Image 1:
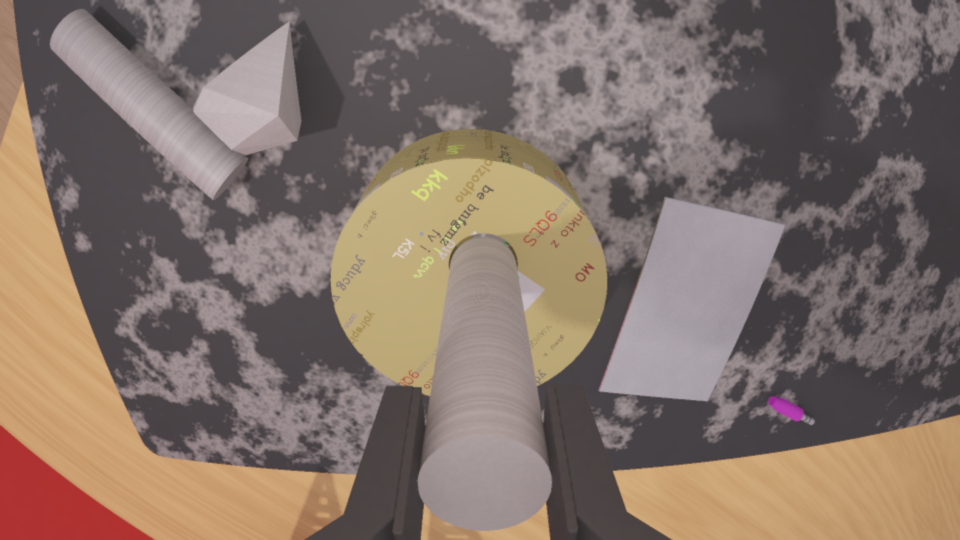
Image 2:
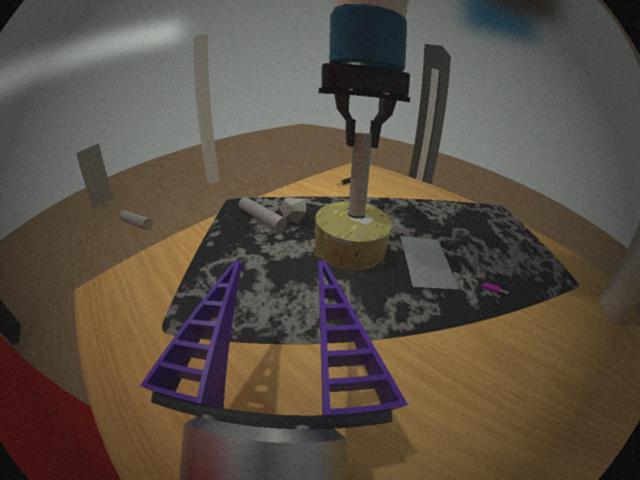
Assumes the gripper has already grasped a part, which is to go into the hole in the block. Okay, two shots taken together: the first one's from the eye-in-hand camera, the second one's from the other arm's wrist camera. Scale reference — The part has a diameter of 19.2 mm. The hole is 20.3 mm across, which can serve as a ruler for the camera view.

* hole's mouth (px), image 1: (483, 265)
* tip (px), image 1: (483, 268)
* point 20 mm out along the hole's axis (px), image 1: (483, 299)
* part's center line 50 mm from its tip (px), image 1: (483, 353)
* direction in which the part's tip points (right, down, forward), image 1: [0.00, -0.35, 0.94]
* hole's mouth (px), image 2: (356, 214)
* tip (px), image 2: (356, 213)
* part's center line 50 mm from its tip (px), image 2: (360, 169)
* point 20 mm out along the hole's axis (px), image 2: (358, 198)
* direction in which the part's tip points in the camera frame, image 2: [-0.01, 0.88, 0.48]
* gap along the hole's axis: 1.3 mm
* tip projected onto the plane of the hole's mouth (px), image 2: (356, 214)
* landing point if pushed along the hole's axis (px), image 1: (483, 266)

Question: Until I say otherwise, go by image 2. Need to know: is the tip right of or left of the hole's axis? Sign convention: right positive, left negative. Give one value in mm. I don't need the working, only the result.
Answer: 0.1

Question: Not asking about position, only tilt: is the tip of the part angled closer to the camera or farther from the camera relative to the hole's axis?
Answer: closer

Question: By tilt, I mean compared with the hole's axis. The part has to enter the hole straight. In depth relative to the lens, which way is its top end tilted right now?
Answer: Away from the lens

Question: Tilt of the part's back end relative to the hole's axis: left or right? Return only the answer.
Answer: left

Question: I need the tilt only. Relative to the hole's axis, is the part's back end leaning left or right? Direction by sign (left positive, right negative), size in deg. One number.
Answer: 2
